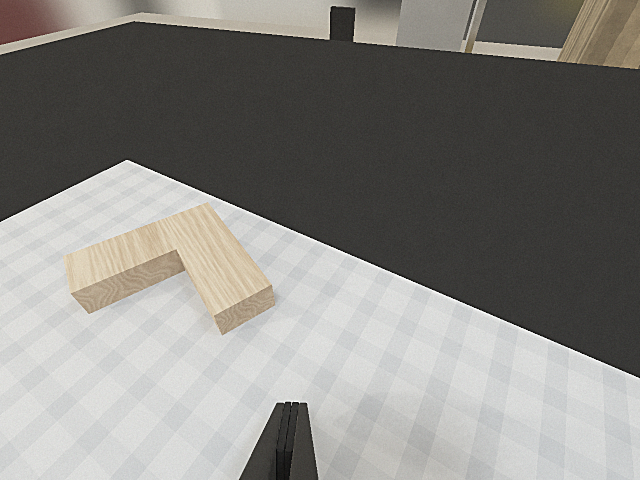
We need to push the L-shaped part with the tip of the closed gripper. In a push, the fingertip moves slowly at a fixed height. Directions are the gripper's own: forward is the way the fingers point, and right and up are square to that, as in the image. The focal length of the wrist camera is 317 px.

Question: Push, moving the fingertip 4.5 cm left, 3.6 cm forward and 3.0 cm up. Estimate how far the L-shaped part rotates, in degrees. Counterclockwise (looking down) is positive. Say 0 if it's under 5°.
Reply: 0

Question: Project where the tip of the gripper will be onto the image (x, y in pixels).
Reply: (203, 307)
